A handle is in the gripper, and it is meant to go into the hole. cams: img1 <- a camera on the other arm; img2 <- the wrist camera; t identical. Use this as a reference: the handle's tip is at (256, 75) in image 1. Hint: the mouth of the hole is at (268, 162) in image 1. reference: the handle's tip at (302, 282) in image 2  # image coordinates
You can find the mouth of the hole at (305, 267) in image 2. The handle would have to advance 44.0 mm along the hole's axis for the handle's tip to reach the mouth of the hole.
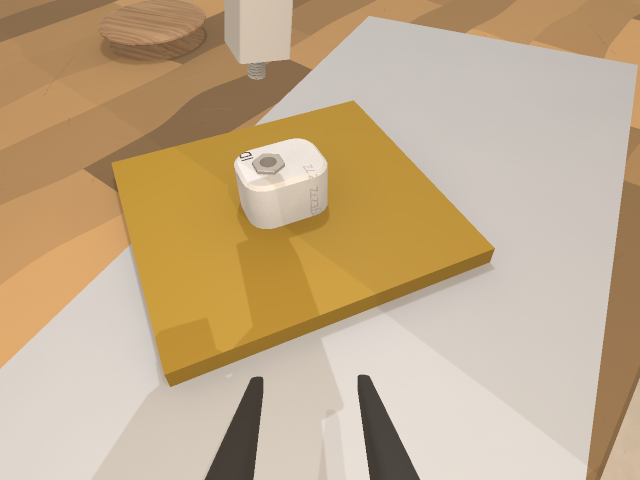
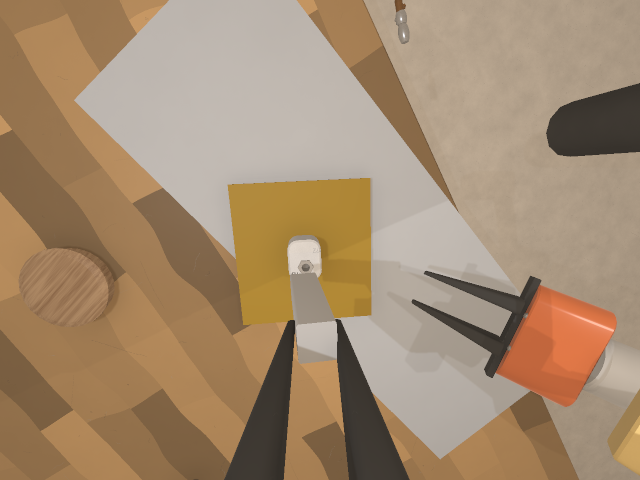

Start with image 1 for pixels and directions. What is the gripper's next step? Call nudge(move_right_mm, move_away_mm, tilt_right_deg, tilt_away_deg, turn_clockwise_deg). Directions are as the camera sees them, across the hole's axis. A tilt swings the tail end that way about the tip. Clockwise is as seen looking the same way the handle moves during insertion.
nudge(0.8, -3.4, -8, 1, 0)
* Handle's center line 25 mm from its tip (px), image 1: (257, 16)
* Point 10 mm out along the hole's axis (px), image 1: (266, 145)
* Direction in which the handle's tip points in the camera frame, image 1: [-0.12, 0.69, 0.72]
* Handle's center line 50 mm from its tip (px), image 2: (307, 299)
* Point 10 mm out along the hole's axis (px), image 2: (306, 270)
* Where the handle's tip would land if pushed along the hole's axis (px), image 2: (302, 267)
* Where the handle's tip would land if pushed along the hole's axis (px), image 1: (266, 158)
